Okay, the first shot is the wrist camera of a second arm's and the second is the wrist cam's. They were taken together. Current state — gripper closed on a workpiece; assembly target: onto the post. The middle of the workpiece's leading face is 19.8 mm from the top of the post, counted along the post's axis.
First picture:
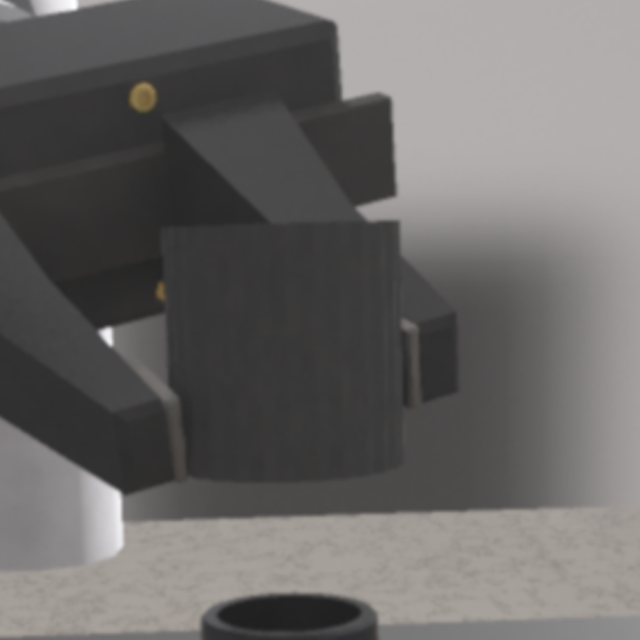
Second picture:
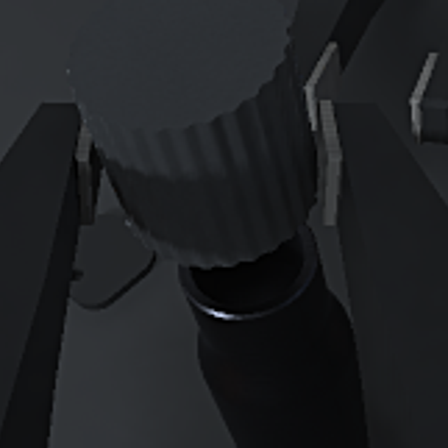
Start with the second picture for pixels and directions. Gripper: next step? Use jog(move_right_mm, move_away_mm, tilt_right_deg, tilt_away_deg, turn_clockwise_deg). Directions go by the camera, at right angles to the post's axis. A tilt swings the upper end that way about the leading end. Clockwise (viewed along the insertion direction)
jog(0.3, -0.1, 0, 0, 0)
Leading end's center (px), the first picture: (287, 464)
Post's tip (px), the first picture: (289, 612)
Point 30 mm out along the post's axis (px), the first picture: (283, 386)
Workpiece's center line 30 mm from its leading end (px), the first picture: (281, 230)
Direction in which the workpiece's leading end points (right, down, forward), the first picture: [0.03, 0.99, 0.15]
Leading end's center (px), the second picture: (221, 185)
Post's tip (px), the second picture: (246, 257)
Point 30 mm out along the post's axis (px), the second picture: (209, 143)
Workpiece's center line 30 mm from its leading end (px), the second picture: (177, 48)
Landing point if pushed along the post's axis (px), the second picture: (244, 257)
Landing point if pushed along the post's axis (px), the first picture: (291, 612)
